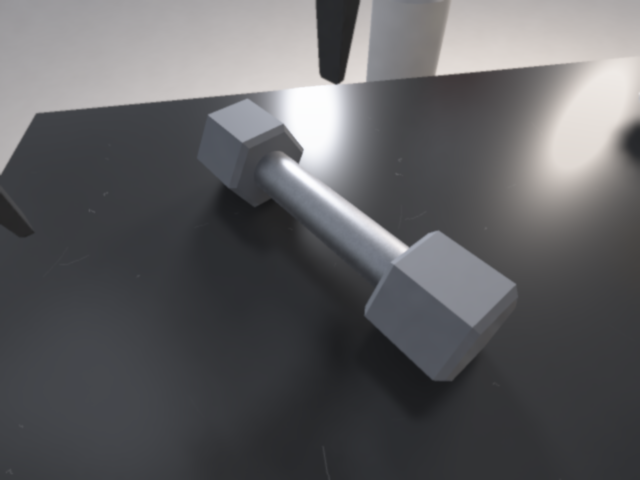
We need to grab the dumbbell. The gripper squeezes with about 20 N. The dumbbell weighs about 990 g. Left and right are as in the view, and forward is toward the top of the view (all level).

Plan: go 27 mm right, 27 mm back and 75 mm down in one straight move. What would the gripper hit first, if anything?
The dumbbell
